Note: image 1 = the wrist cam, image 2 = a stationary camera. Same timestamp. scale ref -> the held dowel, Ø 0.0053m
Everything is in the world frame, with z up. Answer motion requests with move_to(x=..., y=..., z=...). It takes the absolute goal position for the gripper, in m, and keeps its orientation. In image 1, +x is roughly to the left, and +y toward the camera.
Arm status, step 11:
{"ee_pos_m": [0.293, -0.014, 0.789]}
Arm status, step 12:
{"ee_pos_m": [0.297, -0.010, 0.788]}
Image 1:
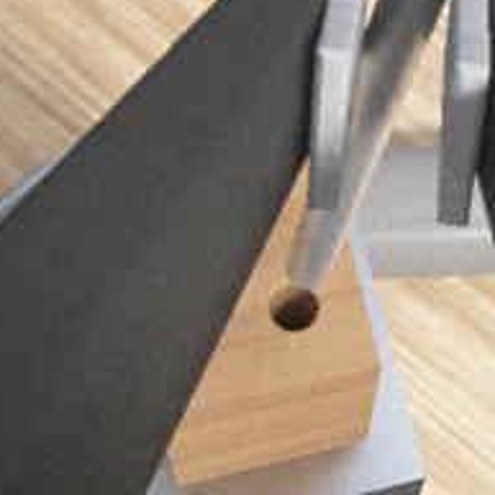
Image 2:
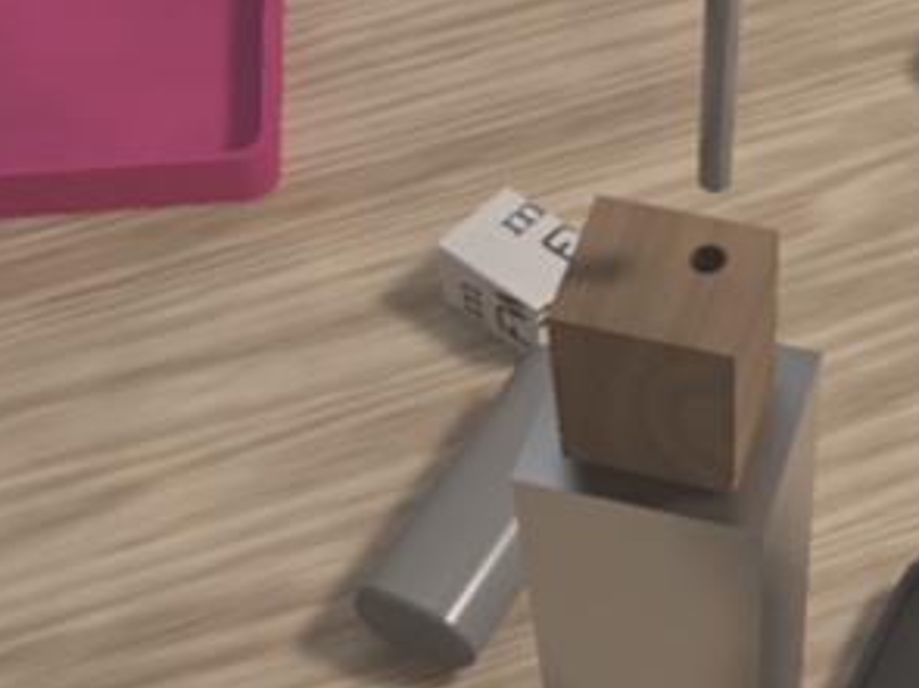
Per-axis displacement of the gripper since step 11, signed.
[0.004, 0.004, -0.001]
